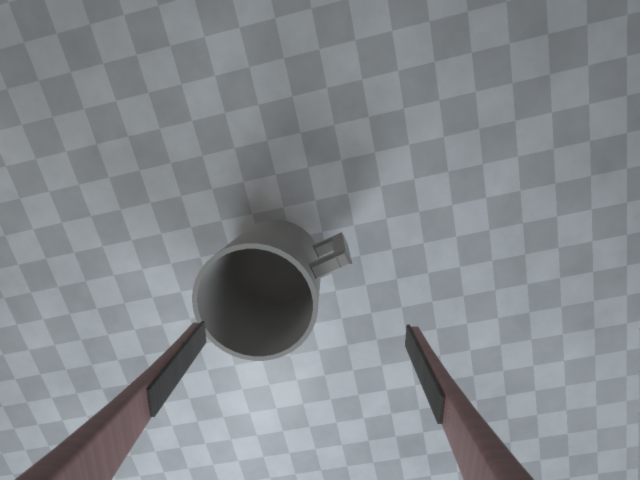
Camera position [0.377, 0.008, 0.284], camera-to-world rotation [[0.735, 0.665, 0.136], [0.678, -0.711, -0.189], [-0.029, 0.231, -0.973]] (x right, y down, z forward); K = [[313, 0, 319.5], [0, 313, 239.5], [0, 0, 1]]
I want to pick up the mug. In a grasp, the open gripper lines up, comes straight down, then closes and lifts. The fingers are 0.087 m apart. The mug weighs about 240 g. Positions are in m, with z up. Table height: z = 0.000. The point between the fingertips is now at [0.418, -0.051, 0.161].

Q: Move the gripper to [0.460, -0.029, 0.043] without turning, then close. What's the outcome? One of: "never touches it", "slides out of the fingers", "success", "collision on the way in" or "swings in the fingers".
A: collision on the way in
